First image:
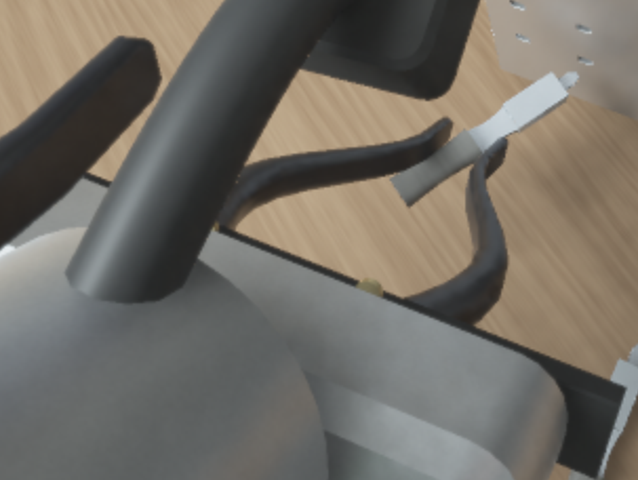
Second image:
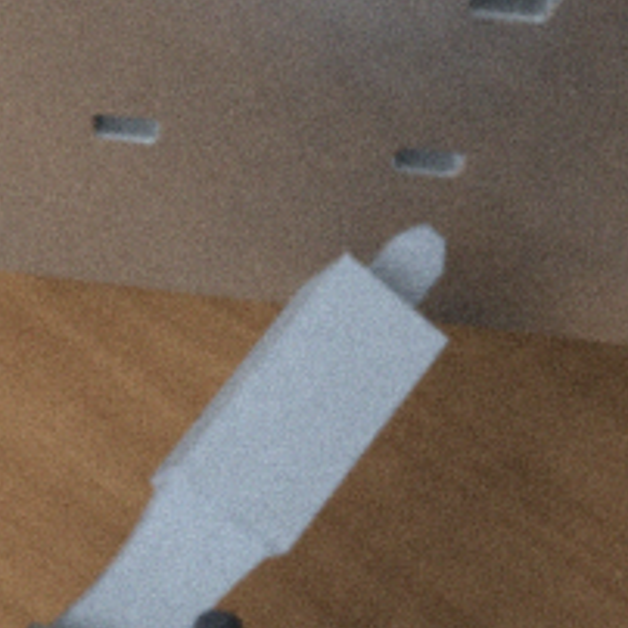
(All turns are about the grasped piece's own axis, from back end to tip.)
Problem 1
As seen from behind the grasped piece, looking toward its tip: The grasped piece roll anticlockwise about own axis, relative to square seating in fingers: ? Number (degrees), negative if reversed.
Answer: -12
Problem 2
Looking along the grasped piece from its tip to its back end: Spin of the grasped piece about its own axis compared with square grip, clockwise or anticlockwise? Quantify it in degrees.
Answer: 12° anticlockwise
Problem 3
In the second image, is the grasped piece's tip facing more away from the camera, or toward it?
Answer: away
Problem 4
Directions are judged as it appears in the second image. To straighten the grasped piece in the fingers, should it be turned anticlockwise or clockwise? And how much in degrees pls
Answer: 12° anticlockwise
